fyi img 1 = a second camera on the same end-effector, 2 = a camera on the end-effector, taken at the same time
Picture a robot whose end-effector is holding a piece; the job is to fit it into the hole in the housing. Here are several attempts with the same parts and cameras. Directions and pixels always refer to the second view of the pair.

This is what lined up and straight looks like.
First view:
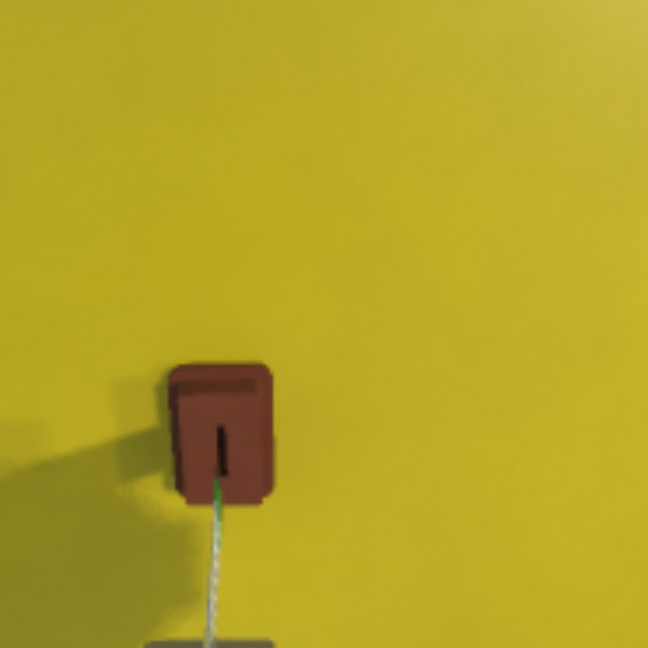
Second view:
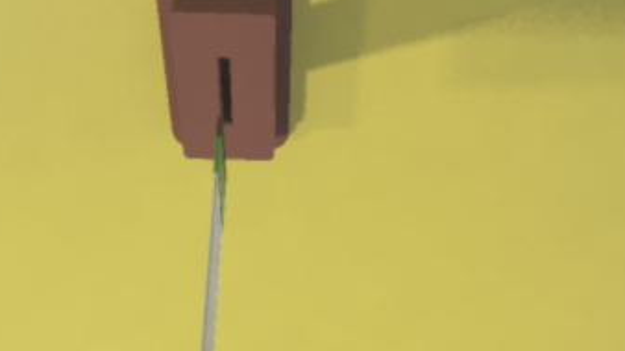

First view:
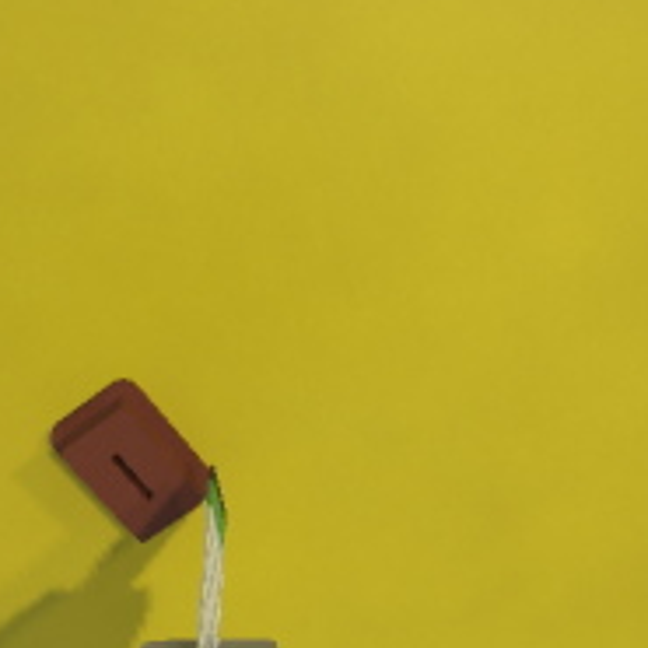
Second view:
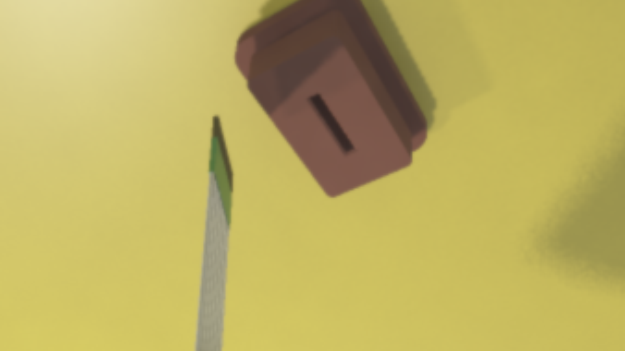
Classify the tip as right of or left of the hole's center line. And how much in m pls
0.0130 m left
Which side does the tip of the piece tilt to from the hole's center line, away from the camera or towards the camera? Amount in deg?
3 deg away

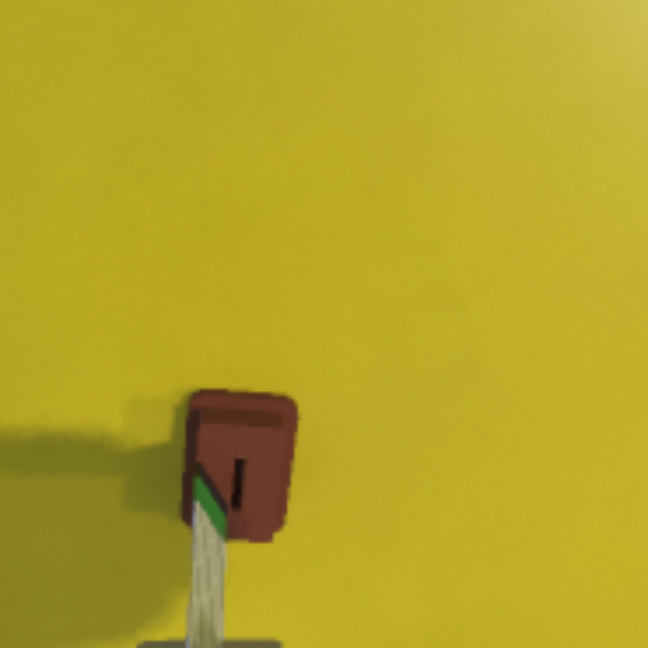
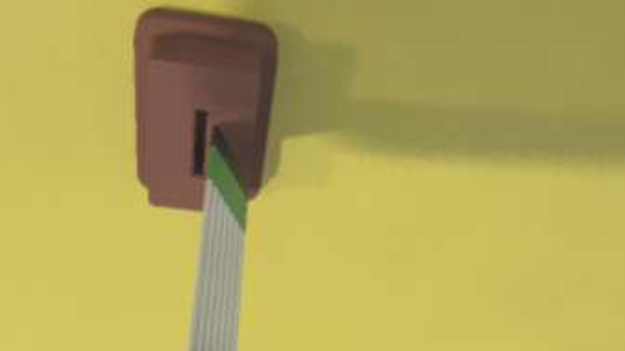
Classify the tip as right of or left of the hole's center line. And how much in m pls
0.0039 m right
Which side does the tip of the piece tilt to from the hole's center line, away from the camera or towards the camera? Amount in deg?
1 deg away
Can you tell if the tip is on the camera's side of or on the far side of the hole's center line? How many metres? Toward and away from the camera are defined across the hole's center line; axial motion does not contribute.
0.0003 m to the far side

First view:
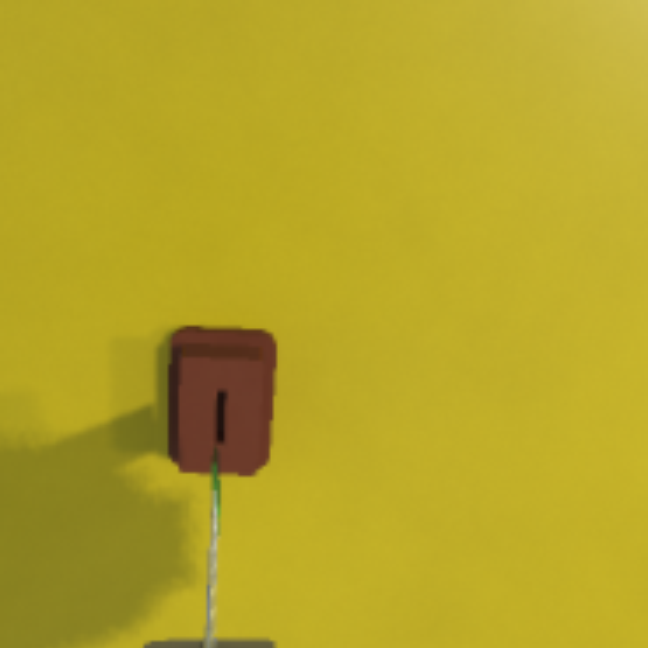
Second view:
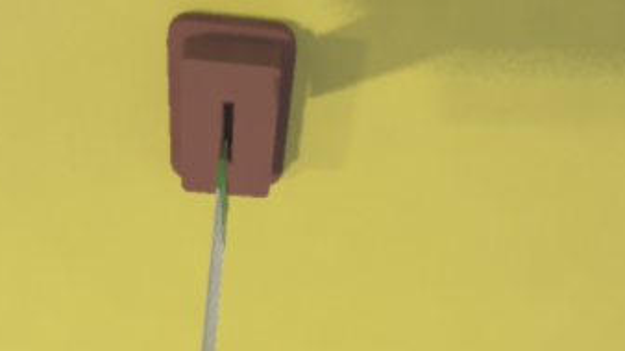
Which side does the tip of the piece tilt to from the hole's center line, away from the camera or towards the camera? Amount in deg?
6 deg away
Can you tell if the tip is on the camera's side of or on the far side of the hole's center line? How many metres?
0.0027 m to the camera's side
